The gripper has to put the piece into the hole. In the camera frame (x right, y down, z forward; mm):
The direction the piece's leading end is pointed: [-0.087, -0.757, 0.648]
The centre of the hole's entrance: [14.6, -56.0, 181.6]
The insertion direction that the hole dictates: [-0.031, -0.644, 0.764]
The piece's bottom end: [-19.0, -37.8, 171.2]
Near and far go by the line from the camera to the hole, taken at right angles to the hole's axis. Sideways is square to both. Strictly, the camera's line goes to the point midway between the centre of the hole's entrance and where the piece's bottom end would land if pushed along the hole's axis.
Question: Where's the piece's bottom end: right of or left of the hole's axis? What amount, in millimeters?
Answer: 34.5 mm left
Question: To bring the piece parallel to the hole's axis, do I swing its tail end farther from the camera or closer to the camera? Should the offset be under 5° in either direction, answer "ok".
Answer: Closer
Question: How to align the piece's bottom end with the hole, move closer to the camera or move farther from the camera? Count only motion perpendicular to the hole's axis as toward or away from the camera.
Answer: Closer
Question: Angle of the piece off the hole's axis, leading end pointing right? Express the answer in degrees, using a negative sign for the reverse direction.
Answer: -3
